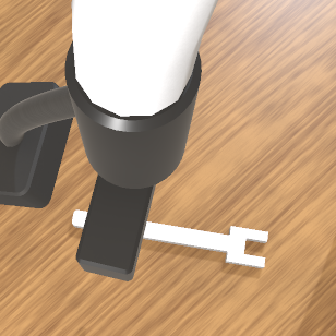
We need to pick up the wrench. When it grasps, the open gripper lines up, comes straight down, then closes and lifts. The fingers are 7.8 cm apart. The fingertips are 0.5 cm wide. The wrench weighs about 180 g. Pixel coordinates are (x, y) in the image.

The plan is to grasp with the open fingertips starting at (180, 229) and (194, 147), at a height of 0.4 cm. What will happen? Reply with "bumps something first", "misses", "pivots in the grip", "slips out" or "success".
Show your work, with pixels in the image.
Way in: a finger hits the wrench at (178, 228).
Answer: bumps something first
